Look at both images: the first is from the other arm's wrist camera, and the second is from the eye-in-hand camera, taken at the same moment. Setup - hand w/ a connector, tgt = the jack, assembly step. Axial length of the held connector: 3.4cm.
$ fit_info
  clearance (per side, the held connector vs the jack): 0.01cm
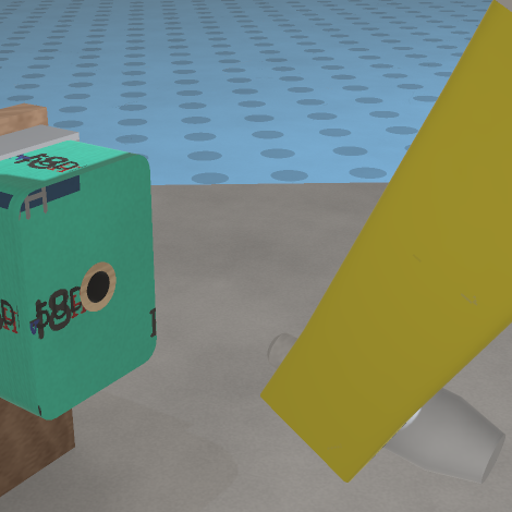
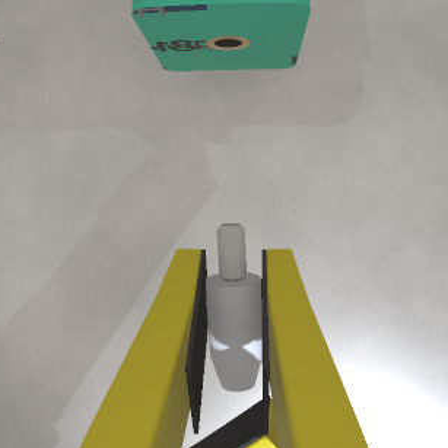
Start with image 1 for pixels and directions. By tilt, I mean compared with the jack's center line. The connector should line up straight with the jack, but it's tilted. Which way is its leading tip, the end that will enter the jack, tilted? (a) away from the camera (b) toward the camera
b
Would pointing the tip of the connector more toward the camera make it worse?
Yes
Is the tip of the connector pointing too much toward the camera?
Yes
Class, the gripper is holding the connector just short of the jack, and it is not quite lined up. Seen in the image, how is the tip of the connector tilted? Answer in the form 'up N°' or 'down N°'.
up 7.7°
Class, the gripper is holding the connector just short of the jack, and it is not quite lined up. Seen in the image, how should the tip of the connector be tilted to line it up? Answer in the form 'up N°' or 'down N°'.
down 7.7°
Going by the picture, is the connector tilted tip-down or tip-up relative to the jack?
tip-up
